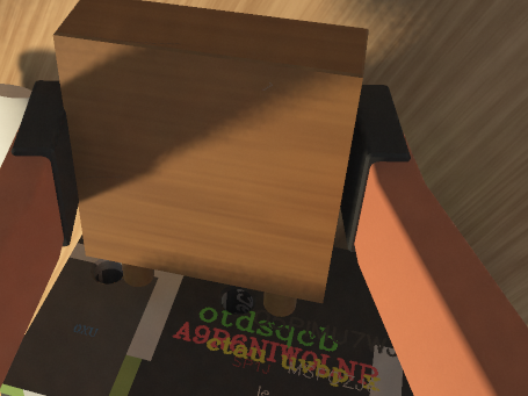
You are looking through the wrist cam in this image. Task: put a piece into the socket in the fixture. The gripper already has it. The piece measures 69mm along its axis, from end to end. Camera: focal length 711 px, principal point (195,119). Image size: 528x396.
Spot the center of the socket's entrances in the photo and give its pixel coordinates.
(171,284)
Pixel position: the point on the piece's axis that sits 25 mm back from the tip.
(208,214)
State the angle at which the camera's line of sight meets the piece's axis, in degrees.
38
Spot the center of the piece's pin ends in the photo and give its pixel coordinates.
(207,290)
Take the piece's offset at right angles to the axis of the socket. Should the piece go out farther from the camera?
Yes
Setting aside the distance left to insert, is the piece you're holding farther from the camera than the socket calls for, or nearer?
Nearer
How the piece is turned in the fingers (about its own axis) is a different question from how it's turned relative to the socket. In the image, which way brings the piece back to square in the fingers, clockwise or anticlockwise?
anticlockwise
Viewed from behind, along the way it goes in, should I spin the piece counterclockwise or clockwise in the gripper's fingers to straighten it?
counterclockwise
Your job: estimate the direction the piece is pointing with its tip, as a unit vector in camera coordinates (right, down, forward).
[0.00, 0.78, 0.63]
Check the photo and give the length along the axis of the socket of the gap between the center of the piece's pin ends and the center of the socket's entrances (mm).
8.3
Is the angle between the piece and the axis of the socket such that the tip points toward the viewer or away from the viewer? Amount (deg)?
2° away
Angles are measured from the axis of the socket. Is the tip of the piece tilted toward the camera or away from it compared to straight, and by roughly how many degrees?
Away from the camera, 2°
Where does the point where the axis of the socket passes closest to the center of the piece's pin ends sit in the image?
(171,261)
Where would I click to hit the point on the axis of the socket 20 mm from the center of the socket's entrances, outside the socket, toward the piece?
(170,226)
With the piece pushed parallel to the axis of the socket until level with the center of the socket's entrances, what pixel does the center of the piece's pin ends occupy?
(207,313)
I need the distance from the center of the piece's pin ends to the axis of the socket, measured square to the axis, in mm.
12.2
